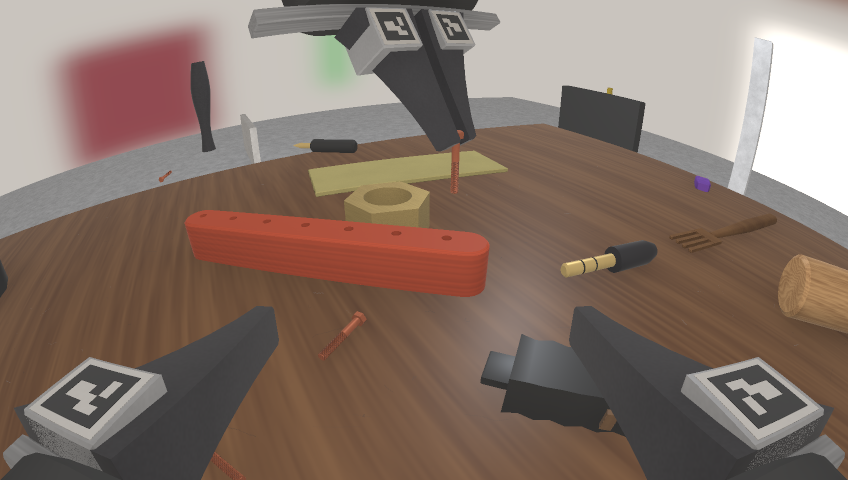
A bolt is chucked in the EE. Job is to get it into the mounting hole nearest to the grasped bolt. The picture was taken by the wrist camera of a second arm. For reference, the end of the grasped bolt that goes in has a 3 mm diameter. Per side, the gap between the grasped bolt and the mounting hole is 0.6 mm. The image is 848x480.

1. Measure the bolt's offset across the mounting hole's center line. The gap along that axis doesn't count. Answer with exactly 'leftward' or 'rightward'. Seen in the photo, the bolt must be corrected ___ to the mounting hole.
leftward
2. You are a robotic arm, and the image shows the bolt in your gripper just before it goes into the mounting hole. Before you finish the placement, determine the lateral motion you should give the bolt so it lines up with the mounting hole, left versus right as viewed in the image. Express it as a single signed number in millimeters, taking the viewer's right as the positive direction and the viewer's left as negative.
-2.2 mm
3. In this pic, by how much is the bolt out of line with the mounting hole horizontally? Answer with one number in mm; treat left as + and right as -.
-2.2 mm
